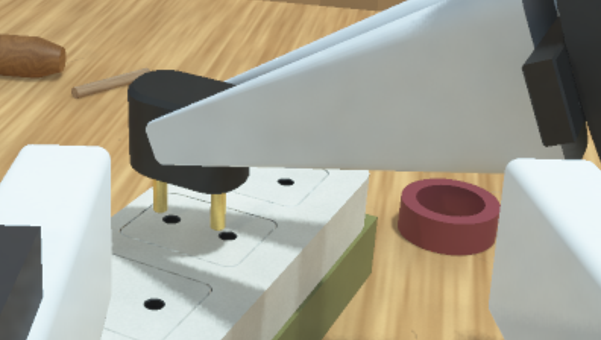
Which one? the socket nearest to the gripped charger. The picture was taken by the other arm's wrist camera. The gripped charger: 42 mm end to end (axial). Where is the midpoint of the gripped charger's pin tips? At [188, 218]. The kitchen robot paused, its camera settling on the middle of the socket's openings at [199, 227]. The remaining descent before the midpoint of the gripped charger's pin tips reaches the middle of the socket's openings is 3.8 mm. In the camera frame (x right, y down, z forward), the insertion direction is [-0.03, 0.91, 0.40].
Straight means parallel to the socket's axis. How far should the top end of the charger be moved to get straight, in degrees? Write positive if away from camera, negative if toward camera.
+5°
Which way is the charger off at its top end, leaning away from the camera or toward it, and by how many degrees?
Toward the camera, 5°
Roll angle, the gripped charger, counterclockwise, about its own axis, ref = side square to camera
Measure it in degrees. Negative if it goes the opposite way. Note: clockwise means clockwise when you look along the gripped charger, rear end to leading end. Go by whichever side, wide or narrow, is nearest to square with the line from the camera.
-28
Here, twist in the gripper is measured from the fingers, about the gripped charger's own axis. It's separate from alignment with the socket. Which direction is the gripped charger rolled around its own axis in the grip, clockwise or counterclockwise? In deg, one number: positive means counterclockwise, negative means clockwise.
0
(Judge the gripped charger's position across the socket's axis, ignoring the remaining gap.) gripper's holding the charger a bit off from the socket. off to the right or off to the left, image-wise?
to the left
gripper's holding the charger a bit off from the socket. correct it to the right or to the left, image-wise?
to the right
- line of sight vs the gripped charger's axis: 56°
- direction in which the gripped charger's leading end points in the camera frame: [-0.02, 0.87, 0.49]
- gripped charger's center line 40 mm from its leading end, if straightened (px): [192, 91]
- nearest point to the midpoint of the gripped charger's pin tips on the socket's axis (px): [199, 216]
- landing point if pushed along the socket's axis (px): [188, 230]
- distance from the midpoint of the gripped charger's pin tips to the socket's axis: 3.6 mm
